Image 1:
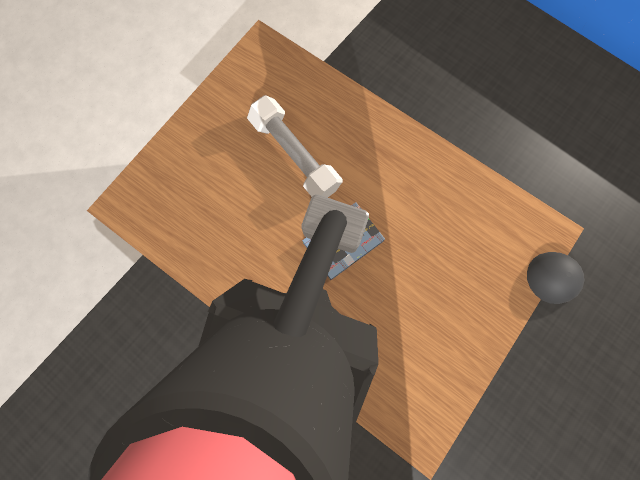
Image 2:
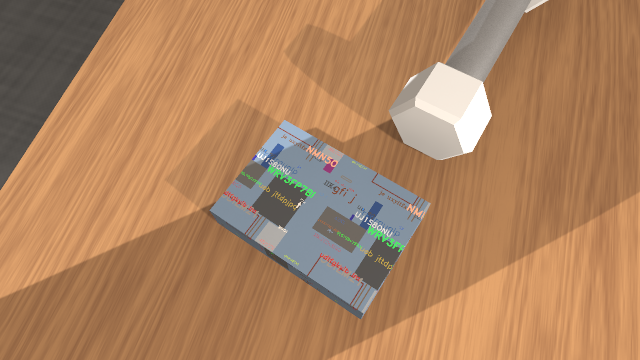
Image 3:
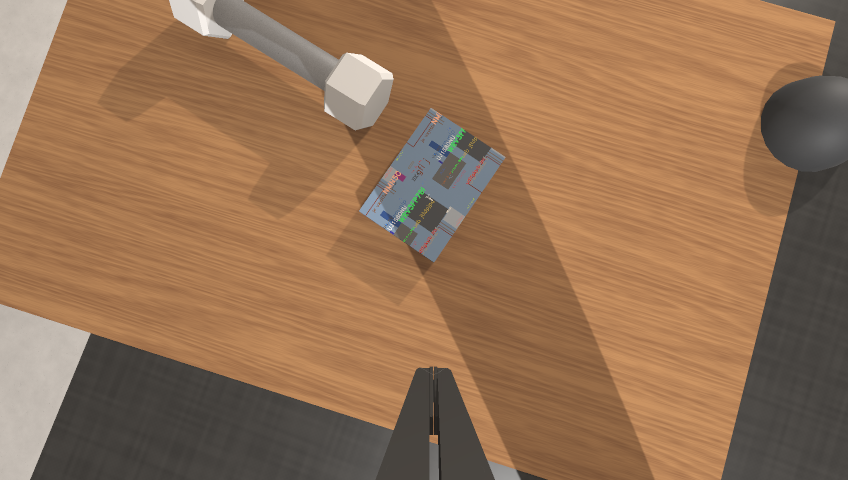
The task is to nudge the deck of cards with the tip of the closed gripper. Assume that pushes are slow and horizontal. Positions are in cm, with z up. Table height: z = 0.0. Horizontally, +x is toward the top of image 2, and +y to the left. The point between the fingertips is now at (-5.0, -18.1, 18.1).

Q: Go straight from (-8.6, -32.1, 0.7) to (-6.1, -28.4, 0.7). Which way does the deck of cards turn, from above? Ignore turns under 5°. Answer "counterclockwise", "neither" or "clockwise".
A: neither
